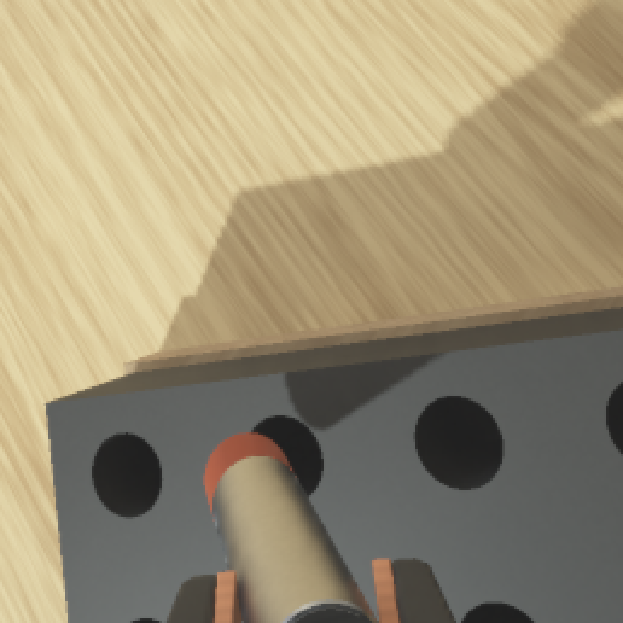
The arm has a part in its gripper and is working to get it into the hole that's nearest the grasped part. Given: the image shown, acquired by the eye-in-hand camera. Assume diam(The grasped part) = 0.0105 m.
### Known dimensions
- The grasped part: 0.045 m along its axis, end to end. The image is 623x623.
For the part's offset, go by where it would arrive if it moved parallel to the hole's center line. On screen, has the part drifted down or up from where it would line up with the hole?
Up
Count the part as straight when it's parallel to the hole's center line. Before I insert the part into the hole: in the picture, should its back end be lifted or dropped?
Lifted
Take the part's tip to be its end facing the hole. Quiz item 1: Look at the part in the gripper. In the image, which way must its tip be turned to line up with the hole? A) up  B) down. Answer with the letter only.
B
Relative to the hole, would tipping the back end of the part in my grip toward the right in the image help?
No
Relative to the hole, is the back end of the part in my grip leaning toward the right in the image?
Yes
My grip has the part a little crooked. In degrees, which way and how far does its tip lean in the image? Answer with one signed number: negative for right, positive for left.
28°
